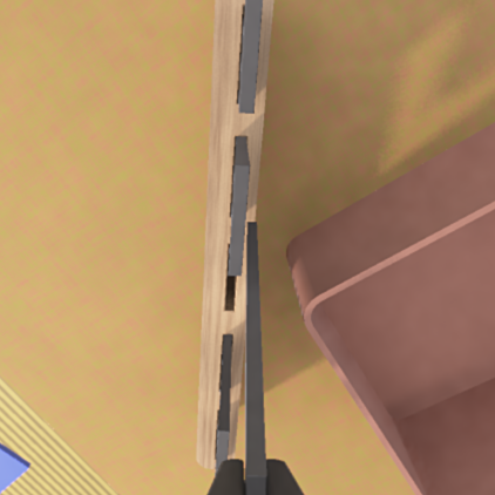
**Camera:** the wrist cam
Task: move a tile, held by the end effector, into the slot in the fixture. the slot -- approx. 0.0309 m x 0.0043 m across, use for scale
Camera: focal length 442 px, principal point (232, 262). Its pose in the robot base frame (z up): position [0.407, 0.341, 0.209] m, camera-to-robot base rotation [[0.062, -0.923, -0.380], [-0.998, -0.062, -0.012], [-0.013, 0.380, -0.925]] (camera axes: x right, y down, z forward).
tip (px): (251, 256)
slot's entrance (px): (231, 278)
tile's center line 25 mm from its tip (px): (251, 296)
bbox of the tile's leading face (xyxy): [245, 221, 257, 288]
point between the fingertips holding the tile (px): (253, 465)
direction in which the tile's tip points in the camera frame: [0.03, -0.55, 0.83]
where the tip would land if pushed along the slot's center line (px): (250, 245)
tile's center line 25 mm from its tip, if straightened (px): (253, 284)
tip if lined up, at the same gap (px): (231, 291)
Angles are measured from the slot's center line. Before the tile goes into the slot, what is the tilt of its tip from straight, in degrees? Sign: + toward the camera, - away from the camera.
+11.1°
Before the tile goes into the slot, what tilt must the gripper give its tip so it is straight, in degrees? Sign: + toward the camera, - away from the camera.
-11.1°
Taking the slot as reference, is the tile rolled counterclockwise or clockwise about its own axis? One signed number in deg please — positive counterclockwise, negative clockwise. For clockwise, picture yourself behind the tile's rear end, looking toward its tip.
3.6
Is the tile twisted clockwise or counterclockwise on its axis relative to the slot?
counterclockwise
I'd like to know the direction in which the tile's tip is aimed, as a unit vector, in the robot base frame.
[0.19, 0.00, -0.98]
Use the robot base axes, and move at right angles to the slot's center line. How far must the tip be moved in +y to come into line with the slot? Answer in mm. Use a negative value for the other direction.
7
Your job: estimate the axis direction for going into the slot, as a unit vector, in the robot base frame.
[0.00, 0.00, -1.00]
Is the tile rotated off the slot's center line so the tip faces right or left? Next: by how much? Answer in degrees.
1.2° right
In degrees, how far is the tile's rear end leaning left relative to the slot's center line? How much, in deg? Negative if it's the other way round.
1.2
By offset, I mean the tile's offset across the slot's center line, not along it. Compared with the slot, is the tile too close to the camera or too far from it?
Too close
